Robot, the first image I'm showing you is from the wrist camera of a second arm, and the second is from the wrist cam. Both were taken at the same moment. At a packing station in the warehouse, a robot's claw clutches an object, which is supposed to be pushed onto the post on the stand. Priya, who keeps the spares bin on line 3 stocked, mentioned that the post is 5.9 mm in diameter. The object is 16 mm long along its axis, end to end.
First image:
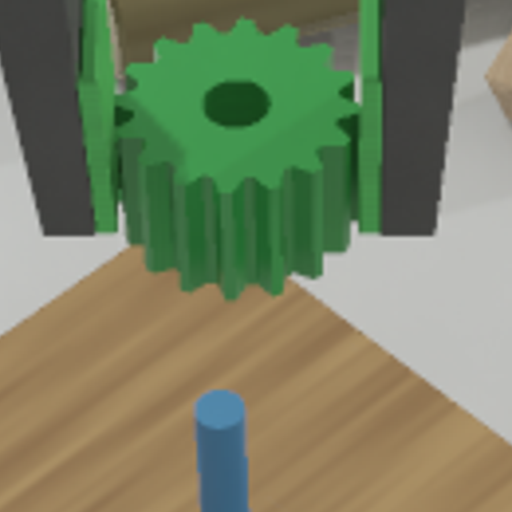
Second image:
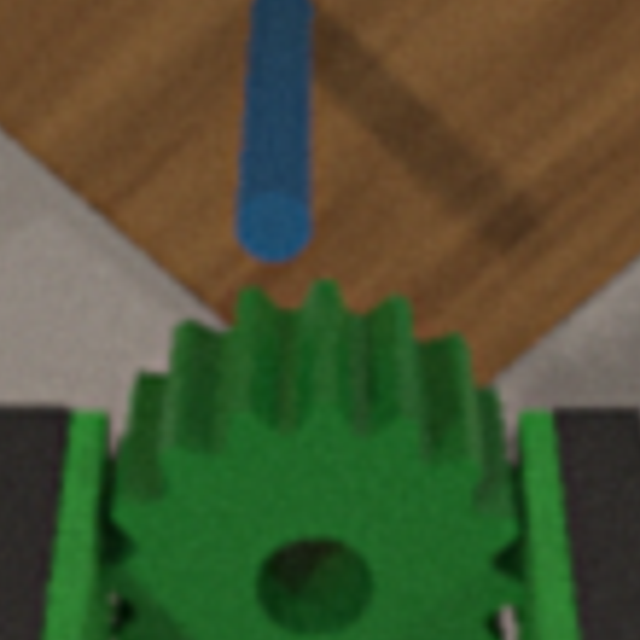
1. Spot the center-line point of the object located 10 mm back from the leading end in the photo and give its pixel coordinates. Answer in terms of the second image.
(314, 534)

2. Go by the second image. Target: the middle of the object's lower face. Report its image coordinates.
(315, 451)

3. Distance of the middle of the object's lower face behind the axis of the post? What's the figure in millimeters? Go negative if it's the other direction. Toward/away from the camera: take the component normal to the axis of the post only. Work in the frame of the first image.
-0.9

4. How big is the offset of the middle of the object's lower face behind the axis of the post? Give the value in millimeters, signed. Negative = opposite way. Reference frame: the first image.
-0.9

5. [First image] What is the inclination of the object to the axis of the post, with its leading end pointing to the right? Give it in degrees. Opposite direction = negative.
0

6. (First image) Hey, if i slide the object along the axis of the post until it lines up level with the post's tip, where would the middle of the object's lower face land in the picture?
(248, 413)

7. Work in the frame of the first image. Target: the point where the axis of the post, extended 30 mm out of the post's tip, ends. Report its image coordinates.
(210, 226)

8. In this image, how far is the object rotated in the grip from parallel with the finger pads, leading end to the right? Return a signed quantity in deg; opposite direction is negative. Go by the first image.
0

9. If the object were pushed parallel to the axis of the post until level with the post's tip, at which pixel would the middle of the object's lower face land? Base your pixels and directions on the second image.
(315, 236)

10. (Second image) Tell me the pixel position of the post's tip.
(272, 227)

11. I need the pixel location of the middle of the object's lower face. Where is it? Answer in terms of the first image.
(240, 212)

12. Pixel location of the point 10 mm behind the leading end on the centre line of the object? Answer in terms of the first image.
(237, 144)

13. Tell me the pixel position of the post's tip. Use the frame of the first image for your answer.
(219, 408)

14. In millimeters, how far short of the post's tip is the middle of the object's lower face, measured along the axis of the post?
32.8 mm

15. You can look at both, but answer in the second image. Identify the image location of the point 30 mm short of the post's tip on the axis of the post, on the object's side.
(264, 420)
